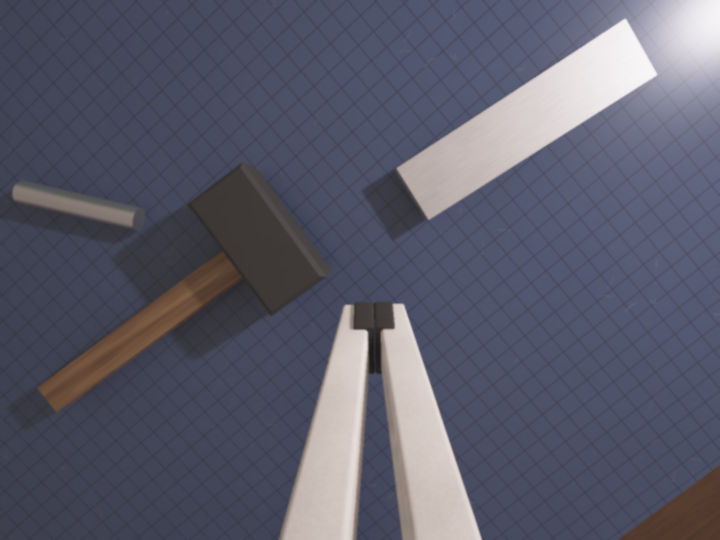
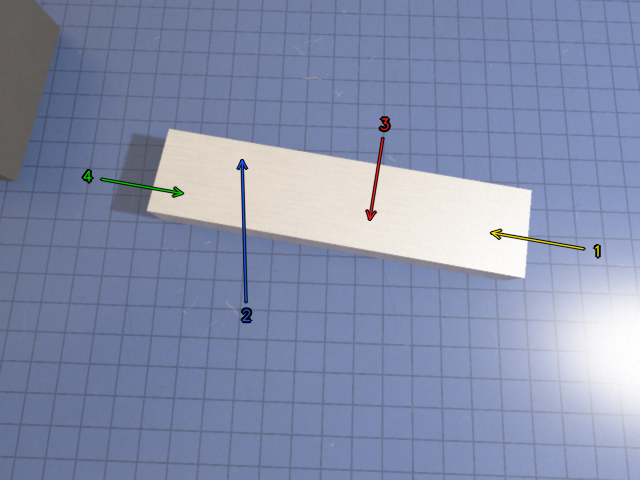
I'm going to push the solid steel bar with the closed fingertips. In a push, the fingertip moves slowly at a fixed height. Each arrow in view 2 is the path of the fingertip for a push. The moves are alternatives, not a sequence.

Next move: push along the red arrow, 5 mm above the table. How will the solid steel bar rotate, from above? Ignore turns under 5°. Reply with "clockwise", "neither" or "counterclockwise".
clockwise

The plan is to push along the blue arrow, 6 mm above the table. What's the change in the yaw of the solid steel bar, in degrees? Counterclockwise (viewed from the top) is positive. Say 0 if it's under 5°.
-26

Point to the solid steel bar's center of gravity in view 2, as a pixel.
(339, 205)
